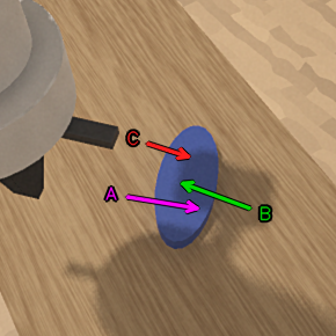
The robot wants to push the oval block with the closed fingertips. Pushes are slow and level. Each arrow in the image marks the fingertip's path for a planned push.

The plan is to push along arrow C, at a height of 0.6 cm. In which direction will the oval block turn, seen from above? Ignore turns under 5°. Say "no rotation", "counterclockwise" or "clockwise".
clockwise
